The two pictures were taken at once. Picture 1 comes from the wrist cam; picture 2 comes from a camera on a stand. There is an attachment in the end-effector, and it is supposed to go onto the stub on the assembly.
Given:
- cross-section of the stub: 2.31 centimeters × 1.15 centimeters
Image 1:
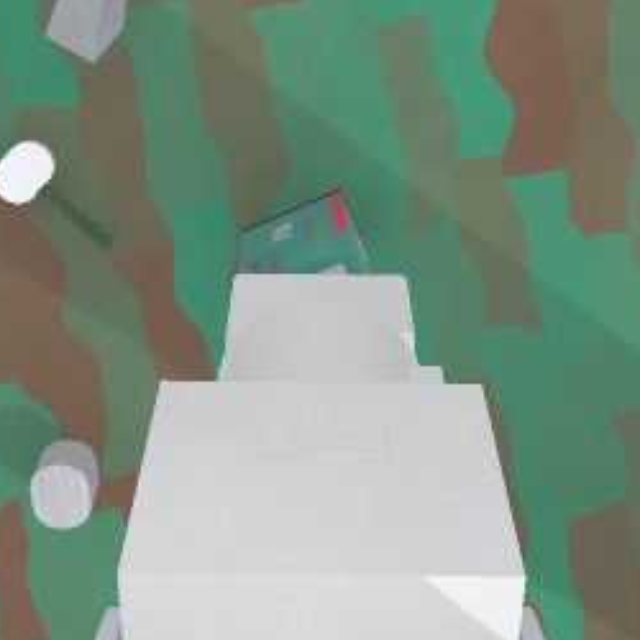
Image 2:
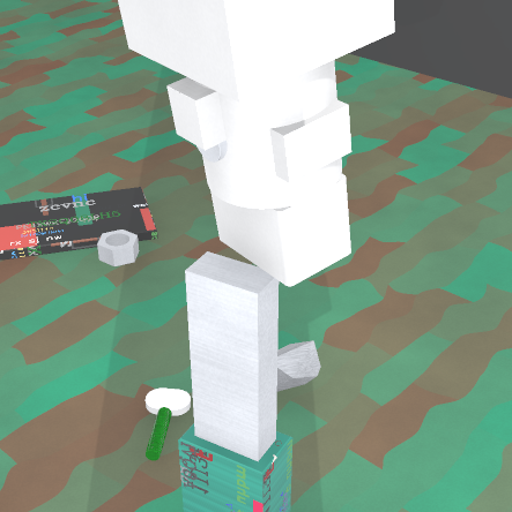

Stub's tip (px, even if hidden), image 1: [317, 401]
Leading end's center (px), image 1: [319, 324]
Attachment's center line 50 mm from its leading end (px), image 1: [319, 469]
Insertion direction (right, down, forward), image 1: [-0.03, -0.32, 0.95]
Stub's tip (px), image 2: [231, 271]
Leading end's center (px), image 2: [283, 245]
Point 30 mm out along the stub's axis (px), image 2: [229, 171]
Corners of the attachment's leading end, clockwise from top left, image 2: [217, 239], [278, 207], [353, 252], [289, 288]
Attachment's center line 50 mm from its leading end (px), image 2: [261, 77]
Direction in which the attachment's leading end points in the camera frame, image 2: [0.15, 0.75, 0.64]
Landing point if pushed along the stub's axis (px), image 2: [283, 252]
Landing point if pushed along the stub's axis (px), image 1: [319, 320]

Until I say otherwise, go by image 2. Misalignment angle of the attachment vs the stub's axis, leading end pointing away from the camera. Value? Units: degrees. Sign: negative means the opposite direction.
3

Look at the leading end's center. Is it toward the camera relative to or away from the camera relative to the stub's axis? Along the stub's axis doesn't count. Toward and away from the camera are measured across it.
Away

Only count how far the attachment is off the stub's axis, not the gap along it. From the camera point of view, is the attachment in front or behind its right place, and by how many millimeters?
Behind, 10.2 mm

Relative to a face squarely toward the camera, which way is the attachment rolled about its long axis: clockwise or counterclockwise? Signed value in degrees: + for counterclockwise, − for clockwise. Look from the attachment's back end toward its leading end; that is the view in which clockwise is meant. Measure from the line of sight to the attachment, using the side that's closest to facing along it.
33

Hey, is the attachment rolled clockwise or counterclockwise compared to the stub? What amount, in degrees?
Clockwise, 24°

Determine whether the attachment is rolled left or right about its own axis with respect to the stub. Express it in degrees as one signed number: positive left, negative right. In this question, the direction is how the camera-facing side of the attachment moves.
24

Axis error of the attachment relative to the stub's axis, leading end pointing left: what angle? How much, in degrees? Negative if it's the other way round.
-7

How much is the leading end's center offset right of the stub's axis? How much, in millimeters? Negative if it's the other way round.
14.3
